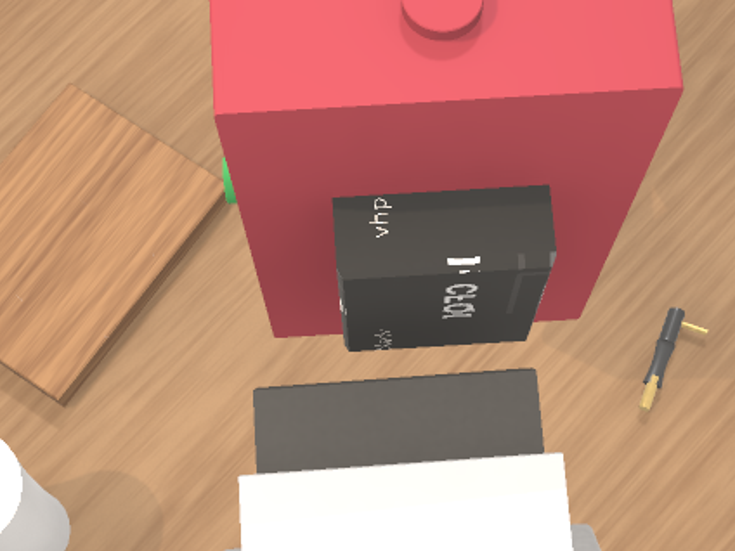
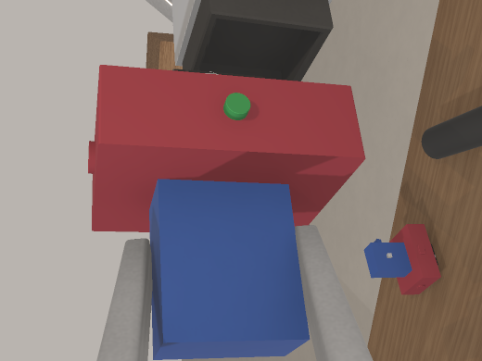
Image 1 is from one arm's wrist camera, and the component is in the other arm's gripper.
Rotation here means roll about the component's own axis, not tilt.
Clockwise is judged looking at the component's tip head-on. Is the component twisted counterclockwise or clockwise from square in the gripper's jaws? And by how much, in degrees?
15° counterclockwise
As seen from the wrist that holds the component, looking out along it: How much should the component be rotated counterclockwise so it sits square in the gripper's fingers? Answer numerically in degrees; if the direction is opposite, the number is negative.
15
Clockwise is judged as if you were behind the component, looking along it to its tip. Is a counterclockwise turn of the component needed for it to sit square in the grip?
Yes
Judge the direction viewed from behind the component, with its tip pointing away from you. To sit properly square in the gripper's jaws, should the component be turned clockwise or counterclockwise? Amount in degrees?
15° counterclockwise
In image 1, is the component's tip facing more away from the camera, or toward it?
Toward
